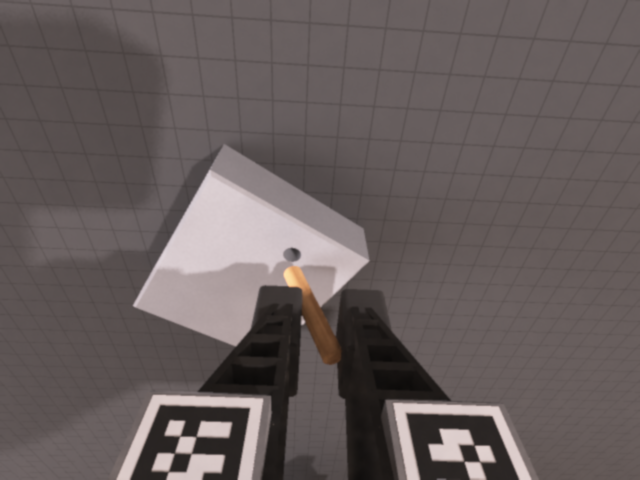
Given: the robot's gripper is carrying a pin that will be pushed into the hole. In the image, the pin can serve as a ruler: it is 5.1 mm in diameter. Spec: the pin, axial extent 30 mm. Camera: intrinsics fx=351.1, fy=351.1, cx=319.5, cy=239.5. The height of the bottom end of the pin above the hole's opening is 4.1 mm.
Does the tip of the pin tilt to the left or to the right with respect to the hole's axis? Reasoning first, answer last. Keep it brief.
Tip at [291, 270]
30 mm back along its center line: [333, 357]
If it were straight, that would be at [284, 362]
The difference has a component of 49.6 px to the right
At about 4.46 px/mm, that's 49.6 / 4.46 = 11.1 mm
Its back end leans asin(11.1 / 30) = 22° that way, so its tip points to the left
Final answer: left
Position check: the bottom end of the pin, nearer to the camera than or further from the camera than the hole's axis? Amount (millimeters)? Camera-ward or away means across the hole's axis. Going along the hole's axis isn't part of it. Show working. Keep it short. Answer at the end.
Tip at [291, 270], hole at [292, 254]
Gap along the axis ≈ 4.1 mm
Pushed straight in, it lands at [292, 261]
Its miss has a component of 6.9 px further from the camera
Scale that way ≈ 2.59 px/mm
Offset = 6.9 / 2.59 = 2.7 mm
Final answer: 2.7 mm further
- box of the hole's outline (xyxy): [283, 247, 301, 261]
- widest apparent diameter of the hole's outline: 18 px
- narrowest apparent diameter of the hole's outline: 14 px
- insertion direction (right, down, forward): [-0.01, -0.60, 0.80]
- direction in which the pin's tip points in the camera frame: [-0.38, -0.60, 0.71]
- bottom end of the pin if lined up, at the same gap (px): [291, 263]
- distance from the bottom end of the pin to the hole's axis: 2.7 mm
